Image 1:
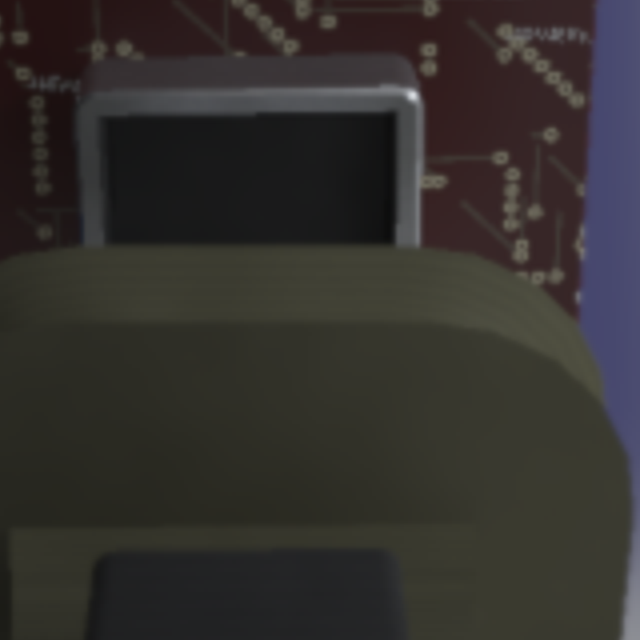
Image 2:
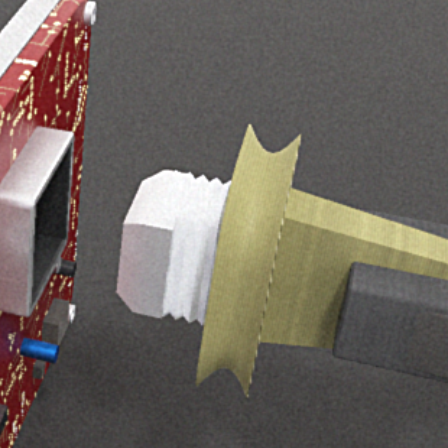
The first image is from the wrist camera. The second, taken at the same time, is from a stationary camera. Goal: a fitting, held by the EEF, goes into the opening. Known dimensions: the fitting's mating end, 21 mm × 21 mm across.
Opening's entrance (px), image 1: (250, 246)
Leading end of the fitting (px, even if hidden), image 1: (246, 362)
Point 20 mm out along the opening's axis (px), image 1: (250, 370)
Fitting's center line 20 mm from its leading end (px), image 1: (245, 516)
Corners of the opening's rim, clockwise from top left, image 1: (104, 121), (391, 117), (388, 364), (116, 370)
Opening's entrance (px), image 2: (51, 223)
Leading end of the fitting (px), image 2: (129, 236)
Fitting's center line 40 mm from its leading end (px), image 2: (335, 278)
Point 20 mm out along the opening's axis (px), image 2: (148, 244)
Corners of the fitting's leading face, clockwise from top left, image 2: (142, 181), (135, 247), (116, 292), (123, 223)
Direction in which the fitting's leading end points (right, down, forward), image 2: [-0.94, -0.19, 0.29]
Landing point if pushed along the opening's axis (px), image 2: (54, 220)
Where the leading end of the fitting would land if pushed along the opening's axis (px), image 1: (247, 265)

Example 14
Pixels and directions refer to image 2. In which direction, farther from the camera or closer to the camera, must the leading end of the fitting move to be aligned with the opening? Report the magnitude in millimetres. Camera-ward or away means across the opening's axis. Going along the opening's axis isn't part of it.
Closer, 2 mm

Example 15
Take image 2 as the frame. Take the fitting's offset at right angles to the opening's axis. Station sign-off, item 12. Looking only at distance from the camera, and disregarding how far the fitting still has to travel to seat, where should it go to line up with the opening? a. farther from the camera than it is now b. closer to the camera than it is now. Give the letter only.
b

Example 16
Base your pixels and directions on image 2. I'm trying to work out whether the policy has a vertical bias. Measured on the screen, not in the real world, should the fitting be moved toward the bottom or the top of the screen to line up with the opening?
Bottom

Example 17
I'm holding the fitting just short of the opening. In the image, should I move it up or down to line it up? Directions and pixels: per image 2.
down

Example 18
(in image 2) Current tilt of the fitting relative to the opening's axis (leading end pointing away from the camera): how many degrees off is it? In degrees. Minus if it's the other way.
0

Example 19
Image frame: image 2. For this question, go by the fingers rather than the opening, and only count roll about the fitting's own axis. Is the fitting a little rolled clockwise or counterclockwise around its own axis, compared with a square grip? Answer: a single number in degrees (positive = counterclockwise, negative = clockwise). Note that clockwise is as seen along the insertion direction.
0

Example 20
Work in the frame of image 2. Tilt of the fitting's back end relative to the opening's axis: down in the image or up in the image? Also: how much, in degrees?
0 degrees

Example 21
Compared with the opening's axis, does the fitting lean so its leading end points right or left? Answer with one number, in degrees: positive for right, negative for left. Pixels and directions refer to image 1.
0
